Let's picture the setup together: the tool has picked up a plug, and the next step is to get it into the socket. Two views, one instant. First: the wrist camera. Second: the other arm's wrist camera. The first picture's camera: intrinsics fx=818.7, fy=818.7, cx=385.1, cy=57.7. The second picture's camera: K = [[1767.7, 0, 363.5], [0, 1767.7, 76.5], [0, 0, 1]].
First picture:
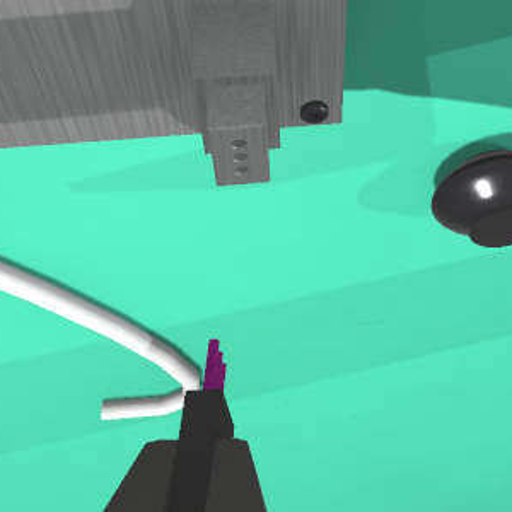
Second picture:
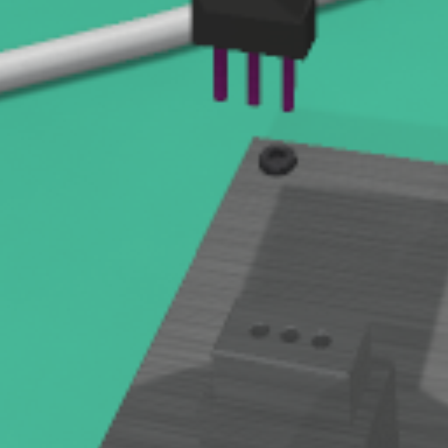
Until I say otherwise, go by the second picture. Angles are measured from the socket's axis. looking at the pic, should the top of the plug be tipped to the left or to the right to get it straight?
left
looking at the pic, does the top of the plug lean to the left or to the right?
right
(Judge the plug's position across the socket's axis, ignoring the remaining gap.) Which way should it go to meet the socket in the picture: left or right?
Right
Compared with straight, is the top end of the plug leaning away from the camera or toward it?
Away
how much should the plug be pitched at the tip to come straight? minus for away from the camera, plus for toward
-6°
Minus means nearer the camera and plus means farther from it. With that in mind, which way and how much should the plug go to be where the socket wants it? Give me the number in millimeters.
-4.6 mm
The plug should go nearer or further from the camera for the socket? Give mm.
Nearer, 4.6 mm.
